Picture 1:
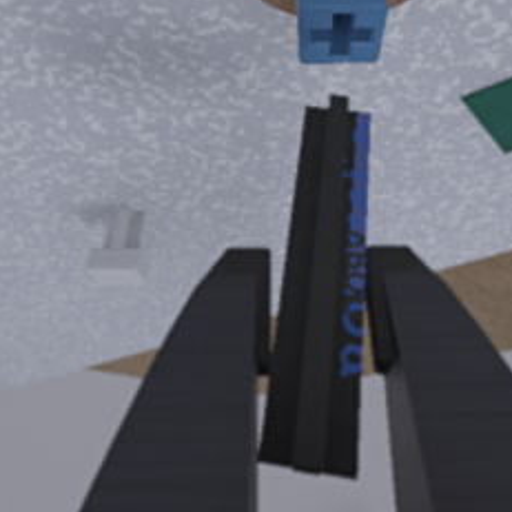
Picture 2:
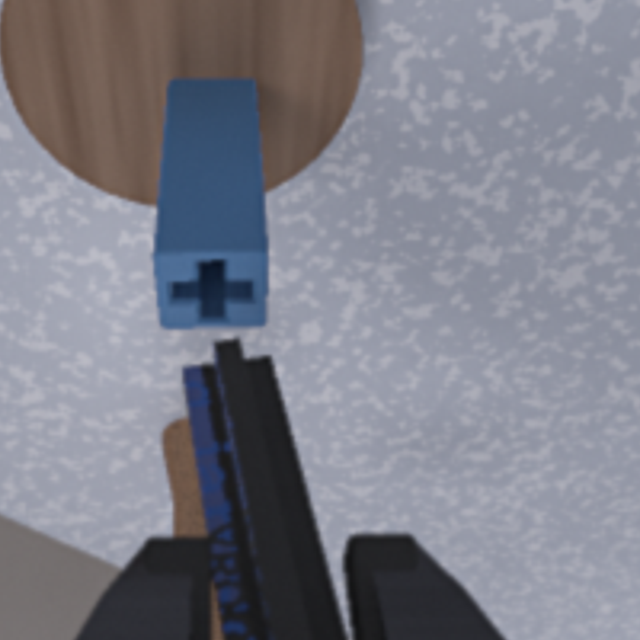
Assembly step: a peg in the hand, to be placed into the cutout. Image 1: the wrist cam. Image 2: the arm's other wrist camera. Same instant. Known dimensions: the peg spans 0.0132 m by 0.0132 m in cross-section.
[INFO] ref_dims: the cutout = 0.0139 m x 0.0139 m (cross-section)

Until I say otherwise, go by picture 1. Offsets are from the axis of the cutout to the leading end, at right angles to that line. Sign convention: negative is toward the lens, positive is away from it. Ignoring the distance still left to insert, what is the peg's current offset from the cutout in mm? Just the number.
3

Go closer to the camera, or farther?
Closer.

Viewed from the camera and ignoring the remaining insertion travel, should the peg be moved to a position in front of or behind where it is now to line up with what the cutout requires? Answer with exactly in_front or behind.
in_front

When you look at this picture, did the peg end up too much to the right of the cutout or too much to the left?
left

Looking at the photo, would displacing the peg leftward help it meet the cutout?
No

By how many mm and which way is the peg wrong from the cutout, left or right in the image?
3 mm left

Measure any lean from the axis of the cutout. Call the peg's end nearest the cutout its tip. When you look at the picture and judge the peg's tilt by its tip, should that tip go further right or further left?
The tip should go further left.

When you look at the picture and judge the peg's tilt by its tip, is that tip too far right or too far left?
The tip is too far right.

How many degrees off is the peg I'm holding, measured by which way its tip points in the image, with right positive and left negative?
9°
